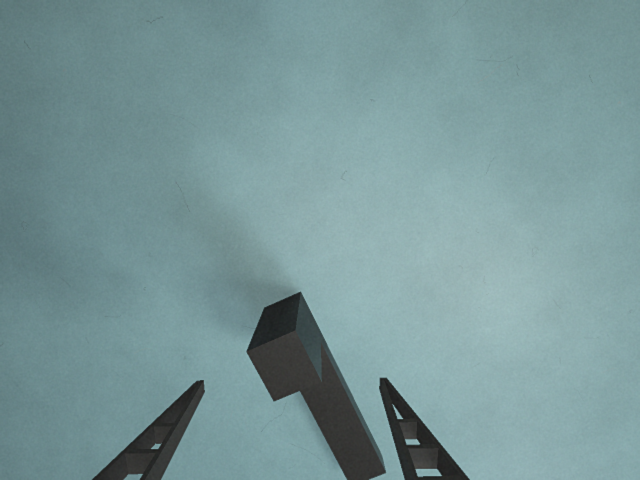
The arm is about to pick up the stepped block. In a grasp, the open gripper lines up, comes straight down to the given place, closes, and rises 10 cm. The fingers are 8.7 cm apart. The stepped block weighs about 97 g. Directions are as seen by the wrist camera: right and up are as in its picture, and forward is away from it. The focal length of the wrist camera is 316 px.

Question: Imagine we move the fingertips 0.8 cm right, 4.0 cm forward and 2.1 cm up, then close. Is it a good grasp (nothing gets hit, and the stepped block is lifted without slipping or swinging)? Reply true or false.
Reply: true

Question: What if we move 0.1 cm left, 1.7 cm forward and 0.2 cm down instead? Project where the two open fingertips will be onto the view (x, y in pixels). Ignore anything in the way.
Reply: (213, 374) and (370, 371)

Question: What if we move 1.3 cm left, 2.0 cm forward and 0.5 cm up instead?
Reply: (194, 360) and (350, 357)

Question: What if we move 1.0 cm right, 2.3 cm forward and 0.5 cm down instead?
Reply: (236, 376) and (388, 374)

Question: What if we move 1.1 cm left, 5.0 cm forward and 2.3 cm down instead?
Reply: (216, 385) and (348, 383)
